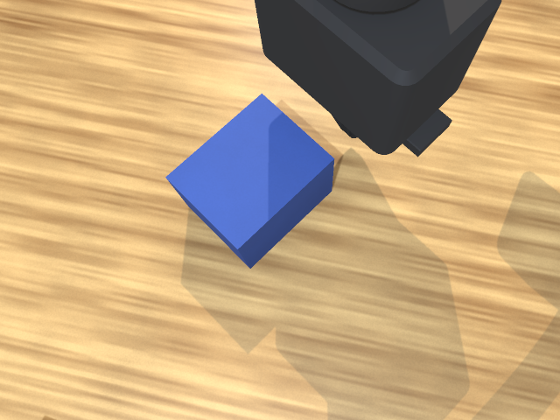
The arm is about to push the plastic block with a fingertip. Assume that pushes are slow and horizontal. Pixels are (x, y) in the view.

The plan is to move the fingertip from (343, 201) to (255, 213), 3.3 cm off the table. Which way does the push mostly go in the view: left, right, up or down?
left

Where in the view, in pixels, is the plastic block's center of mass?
(255, 184)

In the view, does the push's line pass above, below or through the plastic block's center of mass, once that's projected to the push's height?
Below it

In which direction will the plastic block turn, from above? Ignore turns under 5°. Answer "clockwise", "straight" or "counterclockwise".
clockwise
